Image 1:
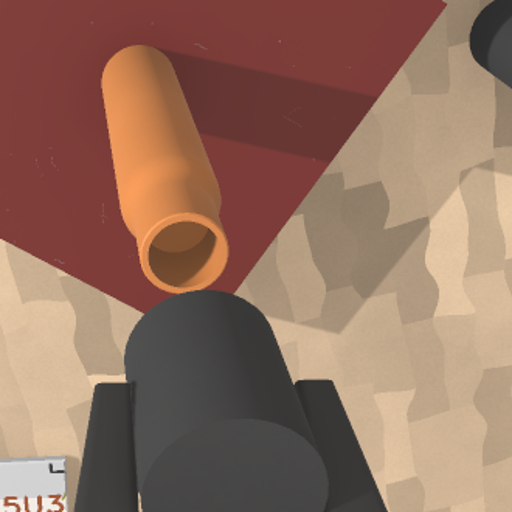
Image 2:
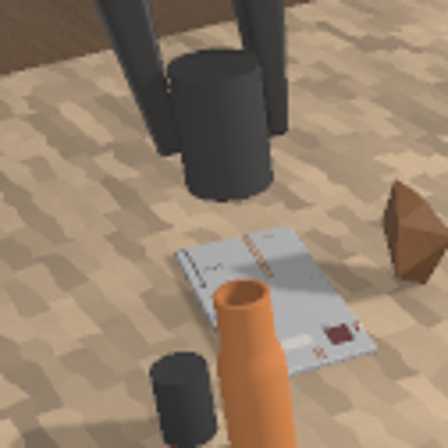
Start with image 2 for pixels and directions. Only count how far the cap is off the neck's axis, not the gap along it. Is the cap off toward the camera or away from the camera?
away from the camera
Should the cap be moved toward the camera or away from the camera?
toward the camera
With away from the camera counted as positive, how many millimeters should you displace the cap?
-0.9 mm
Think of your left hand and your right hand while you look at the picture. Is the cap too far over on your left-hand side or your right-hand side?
It's too far over on the right-hand side.
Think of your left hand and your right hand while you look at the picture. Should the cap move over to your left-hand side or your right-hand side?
It should move over to the left-hand side.
